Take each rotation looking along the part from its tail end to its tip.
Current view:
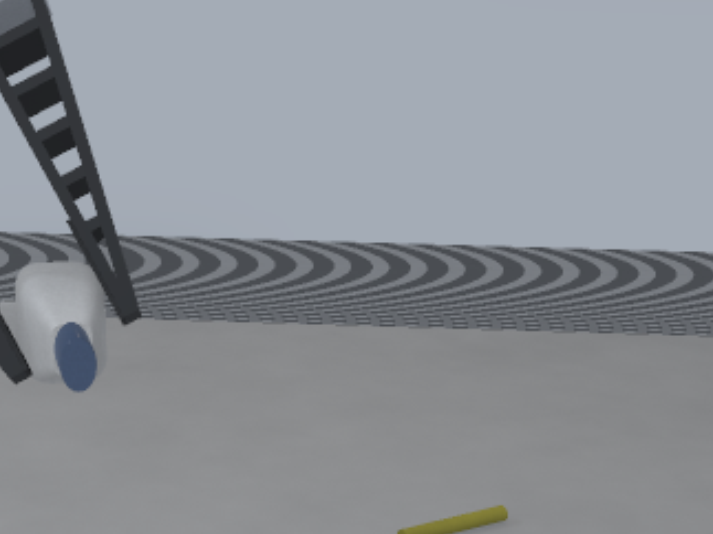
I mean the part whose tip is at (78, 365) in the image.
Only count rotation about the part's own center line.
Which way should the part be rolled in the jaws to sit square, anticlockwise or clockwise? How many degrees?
26 degrees clockwise
